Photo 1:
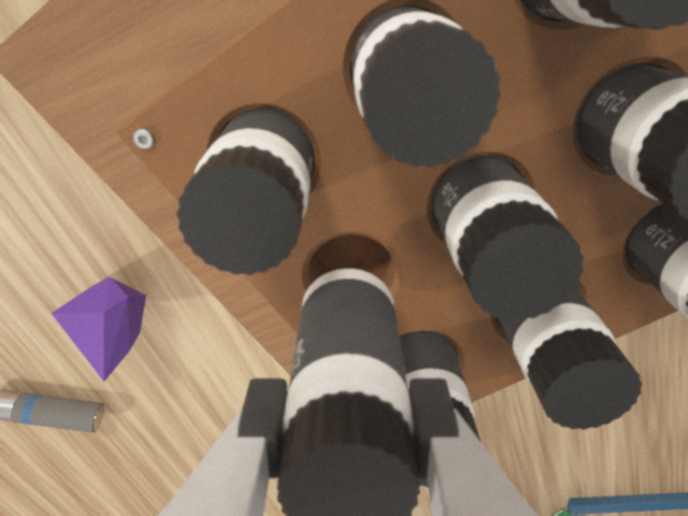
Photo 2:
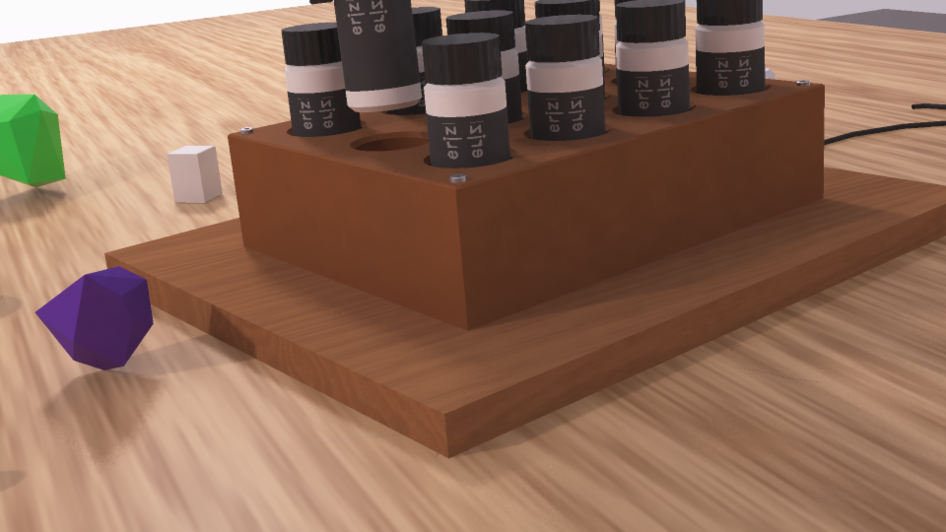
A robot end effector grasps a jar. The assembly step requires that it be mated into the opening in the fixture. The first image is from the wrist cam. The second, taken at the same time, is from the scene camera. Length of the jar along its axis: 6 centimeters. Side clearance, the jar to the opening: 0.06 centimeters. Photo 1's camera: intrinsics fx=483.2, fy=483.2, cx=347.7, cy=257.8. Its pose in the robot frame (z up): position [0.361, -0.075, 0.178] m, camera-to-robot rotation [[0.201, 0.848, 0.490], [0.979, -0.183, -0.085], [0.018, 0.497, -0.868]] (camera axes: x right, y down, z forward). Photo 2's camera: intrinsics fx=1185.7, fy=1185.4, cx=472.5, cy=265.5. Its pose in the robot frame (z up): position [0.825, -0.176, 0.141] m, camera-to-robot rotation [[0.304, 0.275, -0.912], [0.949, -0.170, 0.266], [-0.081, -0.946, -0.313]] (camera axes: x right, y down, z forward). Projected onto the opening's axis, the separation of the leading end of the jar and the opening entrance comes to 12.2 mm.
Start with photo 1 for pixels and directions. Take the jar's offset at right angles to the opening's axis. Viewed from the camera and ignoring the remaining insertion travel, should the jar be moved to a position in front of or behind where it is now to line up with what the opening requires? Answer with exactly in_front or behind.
in_front
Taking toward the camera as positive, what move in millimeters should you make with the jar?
2 mm
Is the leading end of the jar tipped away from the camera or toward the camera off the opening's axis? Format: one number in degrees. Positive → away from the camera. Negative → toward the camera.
+4
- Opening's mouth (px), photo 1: [351, 276]
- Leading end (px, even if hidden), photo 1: [348, 305]
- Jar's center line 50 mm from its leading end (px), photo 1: [348, 448]
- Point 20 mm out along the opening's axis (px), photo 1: [353, 316]
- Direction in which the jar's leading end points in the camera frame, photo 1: [0.00, -0.44, 0.90]
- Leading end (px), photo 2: [385, 107]
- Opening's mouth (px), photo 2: [392, 141]
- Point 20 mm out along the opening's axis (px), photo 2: [386, 82]
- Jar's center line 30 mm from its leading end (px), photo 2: [374, 16]
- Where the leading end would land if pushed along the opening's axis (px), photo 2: [389, 142]
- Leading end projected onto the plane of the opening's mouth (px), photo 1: [347, 282]
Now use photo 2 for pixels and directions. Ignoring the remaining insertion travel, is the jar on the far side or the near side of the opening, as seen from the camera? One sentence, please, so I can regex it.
It is on the near side.
